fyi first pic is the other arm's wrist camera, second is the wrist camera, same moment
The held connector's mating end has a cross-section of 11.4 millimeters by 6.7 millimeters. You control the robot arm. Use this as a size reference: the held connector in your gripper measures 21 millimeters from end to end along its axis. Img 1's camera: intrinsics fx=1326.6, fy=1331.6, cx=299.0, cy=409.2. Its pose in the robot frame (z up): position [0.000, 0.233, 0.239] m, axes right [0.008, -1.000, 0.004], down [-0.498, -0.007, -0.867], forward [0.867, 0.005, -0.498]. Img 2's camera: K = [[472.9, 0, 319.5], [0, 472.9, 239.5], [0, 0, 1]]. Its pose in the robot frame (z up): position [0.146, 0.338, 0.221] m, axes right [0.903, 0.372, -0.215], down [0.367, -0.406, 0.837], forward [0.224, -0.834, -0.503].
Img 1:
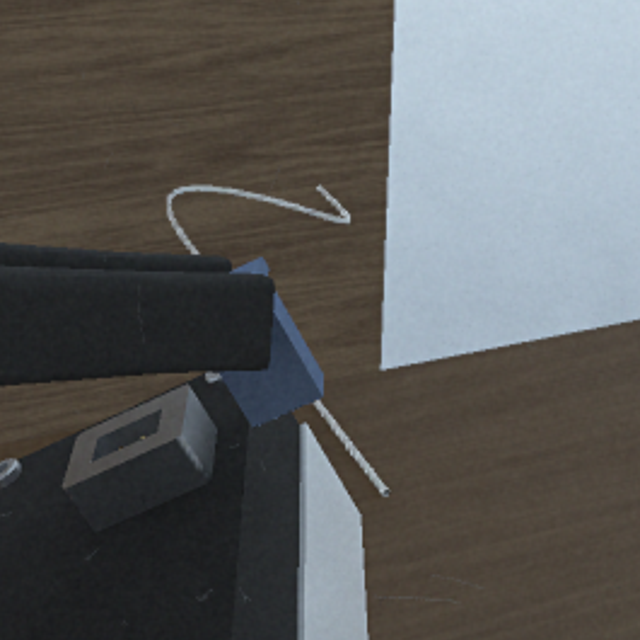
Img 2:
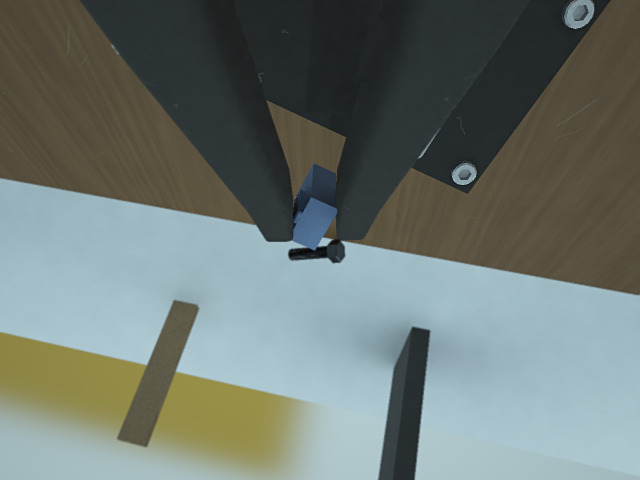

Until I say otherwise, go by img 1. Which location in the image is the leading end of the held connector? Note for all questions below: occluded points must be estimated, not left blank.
(289, 402)

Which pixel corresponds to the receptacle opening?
(126, 435)

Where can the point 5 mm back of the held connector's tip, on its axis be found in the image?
(273, 375)

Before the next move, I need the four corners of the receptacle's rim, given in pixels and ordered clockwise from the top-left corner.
(97, 438), (162, 408), (157, 432), (91, 462)

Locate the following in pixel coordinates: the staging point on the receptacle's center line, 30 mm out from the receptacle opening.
(23, 281)

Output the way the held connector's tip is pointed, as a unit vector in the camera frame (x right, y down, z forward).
[0.46, 0.77, 0.44]

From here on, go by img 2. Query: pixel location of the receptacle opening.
(414, 109)

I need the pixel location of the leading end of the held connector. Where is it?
(315, 184)

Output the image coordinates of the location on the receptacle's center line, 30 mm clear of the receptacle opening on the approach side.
(436, 159)

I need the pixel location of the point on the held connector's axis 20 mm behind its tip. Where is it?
(313, 223)

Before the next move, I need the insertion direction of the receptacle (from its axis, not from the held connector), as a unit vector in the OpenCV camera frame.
[0.02, -0.55, 0.83]

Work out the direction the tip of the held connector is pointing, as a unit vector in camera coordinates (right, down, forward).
[0.02, -0.55, 0.83]

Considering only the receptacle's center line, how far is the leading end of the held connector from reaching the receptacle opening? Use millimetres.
0.2 mm

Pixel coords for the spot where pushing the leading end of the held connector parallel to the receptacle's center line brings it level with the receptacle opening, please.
(315, 184)

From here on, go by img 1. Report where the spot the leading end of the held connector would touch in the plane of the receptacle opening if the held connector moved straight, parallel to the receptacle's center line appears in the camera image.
(289, 402)

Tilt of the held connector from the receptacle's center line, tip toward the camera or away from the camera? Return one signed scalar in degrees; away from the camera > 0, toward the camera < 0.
0

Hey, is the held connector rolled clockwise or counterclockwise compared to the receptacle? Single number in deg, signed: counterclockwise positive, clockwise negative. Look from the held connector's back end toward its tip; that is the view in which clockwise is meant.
-1

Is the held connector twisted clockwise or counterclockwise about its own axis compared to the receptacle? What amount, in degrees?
Clockwise, 1°

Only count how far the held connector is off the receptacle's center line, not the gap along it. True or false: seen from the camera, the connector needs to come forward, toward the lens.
False

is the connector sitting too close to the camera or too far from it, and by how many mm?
too close to the camera, 22.2 mm

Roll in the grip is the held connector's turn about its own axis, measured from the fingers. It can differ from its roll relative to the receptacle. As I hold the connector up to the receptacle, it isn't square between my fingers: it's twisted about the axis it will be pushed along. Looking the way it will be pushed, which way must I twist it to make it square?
Counterclockwise

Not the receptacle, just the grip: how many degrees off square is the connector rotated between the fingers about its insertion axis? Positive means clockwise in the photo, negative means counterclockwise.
27°

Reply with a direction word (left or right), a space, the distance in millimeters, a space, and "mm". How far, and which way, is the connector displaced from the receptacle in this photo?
right 23.5 mm
